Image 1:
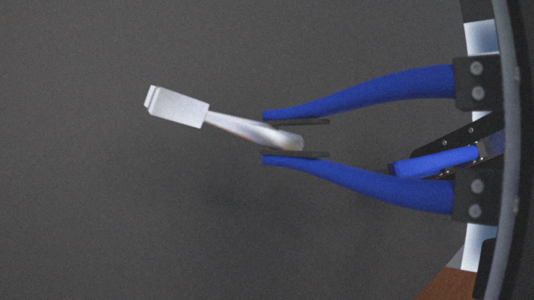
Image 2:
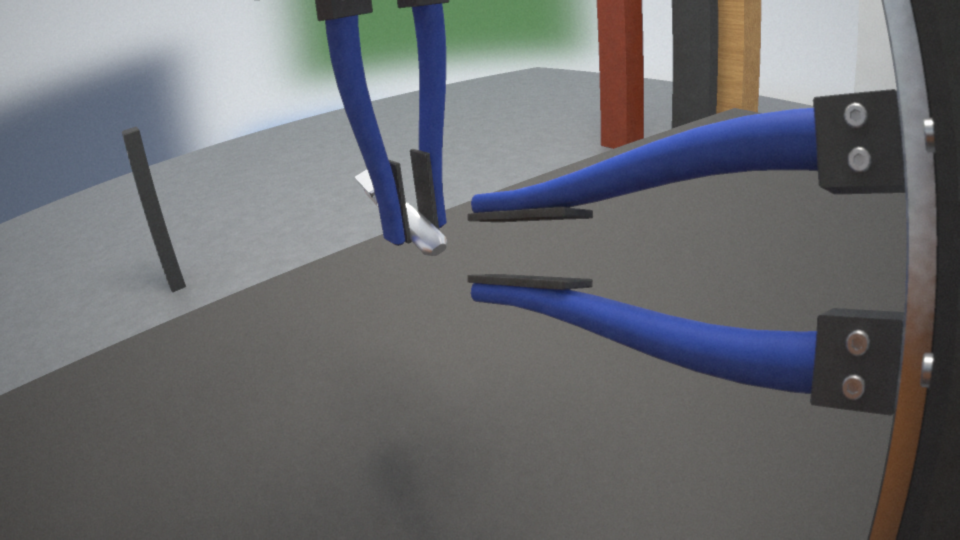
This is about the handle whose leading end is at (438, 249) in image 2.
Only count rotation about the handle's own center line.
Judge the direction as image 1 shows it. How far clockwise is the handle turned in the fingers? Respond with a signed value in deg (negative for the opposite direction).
19
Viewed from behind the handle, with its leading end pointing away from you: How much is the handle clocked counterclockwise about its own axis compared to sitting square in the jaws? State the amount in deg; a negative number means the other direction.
-19
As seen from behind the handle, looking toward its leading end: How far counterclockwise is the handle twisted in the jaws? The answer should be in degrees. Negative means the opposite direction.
-19
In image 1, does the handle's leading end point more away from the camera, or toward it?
Away
